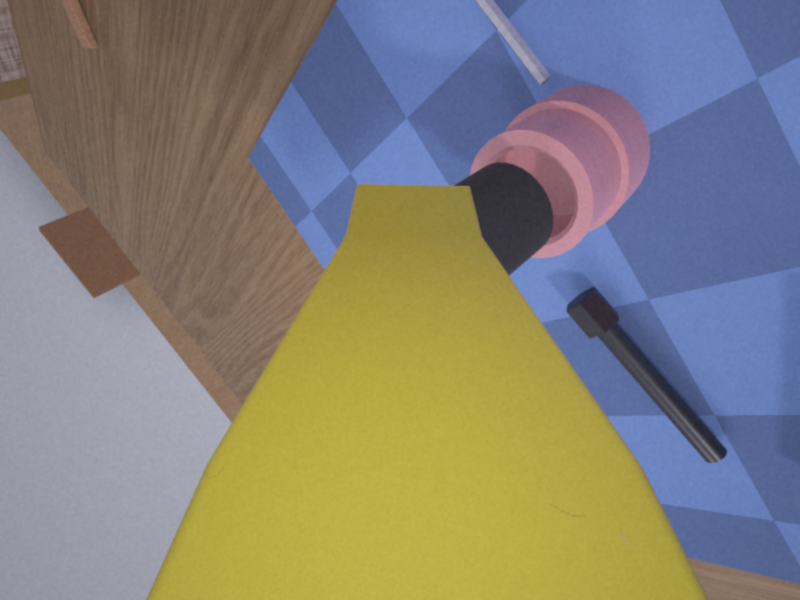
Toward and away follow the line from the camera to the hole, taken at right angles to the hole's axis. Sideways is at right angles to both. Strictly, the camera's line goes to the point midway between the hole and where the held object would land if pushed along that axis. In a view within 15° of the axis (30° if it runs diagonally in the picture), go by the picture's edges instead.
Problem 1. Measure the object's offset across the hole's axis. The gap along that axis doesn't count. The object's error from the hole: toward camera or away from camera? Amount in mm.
Toward camera, 1.2 mm.

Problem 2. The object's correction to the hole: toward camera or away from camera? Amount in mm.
Away from camera, 1.2 mm.

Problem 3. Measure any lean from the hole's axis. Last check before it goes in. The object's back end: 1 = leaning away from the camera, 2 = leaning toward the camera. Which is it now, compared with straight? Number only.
1

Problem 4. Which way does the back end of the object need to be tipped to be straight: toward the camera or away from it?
The back end needs to be tipped toward the camera.

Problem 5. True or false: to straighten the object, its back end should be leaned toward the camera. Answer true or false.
true
